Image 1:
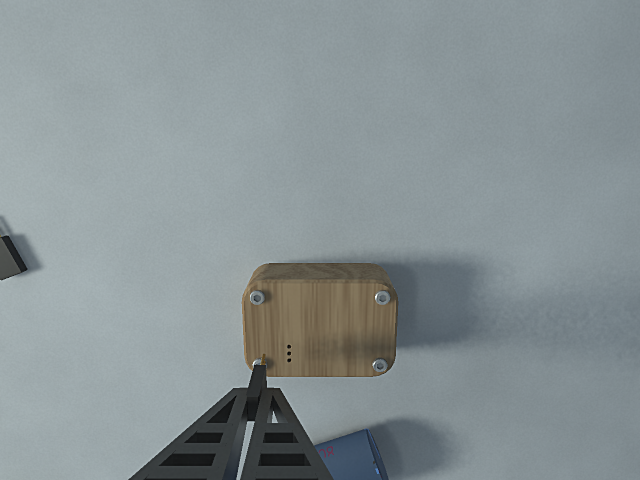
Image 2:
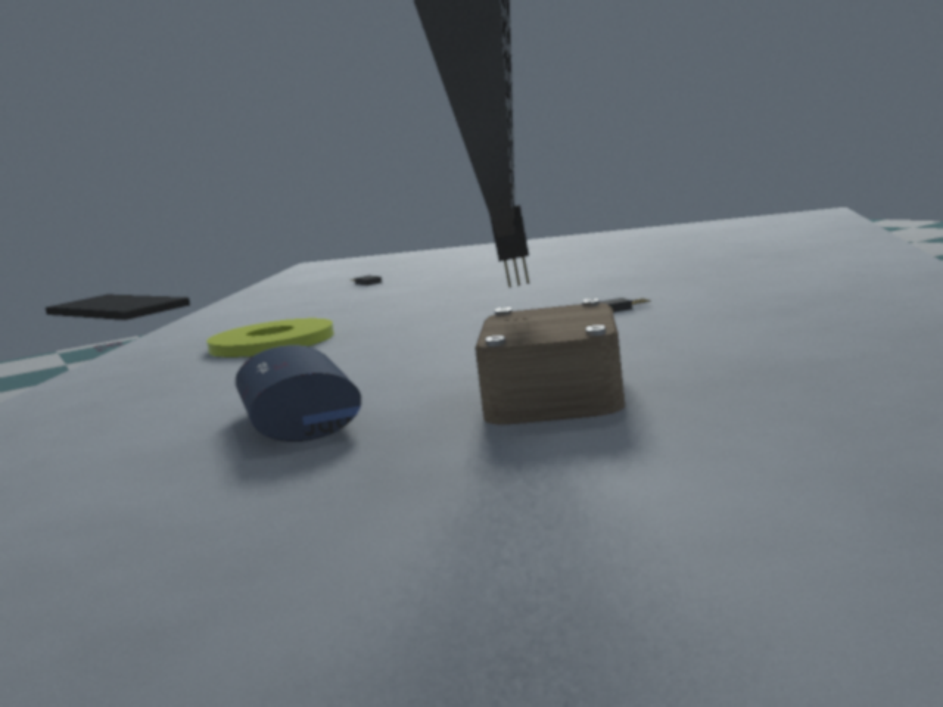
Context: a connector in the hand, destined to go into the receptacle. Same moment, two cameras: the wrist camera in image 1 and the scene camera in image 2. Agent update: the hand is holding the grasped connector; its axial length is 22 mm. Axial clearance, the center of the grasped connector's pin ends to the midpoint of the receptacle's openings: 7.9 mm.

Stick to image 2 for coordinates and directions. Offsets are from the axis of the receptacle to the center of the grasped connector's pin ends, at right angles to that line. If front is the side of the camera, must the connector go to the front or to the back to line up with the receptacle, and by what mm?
To the front, 7 mm.

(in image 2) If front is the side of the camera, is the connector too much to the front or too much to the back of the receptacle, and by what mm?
Too much to the back, 7 mm.

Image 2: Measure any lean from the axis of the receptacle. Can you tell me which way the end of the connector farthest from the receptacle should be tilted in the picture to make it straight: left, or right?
Right

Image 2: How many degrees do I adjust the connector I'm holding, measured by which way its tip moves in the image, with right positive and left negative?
-4°

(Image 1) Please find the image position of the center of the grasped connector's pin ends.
[264, 361]

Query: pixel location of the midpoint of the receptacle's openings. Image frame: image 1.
[289, 353]

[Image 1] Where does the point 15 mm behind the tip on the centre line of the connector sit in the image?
[257, 392]

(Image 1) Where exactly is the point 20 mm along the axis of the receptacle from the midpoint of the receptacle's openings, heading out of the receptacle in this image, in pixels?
[284, 388]

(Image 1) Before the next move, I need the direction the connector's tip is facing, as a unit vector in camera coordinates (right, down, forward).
[0.02, -0.32, 0.95]

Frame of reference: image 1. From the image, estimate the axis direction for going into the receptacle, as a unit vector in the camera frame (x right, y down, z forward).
[0.00, -0.25, 0.97]

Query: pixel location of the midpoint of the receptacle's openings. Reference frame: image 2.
[516, 319]

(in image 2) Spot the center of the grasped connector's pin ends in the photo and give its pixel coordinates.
[519, 285]

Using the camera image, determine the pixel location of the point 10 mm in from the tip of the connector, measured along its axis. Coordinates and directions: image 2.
[512, 250]

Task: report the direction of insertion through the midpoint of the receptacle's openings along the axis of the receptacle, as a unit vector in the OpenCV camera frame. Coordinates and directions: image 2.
[0.12, 0.97, 0.20]

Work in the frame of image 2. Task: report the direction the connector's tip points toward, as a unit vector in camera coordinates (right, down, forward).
[0.19, 0.97, 0.18]

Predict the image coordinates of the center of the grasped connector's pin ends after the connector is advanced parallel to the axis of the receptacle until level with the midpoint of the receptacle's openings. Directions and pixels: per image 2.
[522, 314]

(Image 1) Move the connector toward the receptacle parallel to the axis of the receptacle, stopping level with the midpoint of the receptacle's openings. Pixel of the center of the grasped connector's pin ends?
[267, 349]
